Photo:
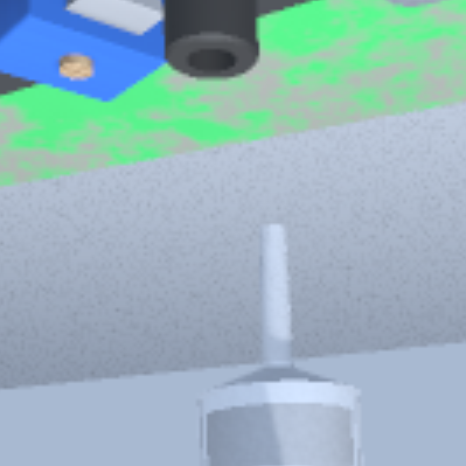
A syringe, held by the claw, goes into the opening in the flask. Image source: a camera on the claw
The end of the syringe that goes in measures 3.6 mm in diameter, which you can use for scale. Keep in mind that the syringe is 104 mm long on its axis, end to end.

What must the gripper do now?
Shift the syringe 6.1 mm left and 6.9 mm towards the camera. Then guide it straight in.
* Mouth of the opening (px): (211, 60)
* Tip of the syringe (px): (272, 228)
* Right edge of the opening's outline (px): (236, 60)
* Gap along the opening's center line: 15.3 mm
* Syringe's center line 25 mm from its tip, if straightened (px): (277, 455)
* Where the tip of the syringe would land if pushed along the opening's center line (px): (269, 89)
